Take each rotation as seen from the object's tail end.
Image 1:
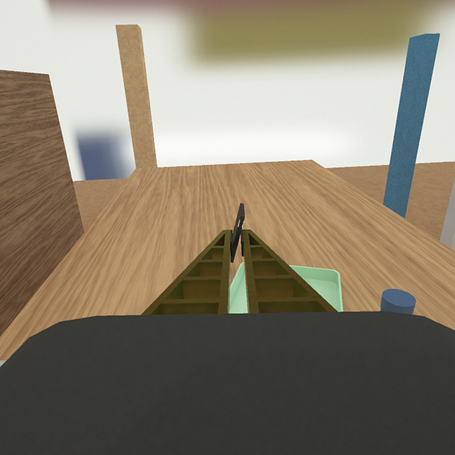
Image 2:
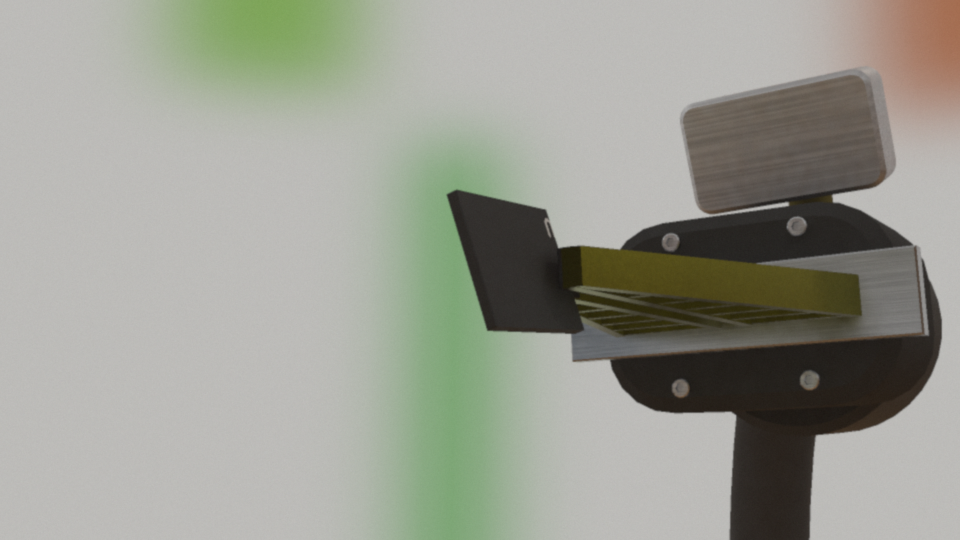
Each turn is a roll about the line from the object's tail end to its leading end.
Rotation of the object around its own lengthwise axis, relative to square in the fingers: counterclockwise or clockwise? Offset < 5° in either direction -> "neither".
Clockwise

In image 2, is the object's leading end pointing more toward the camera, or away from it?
Toward
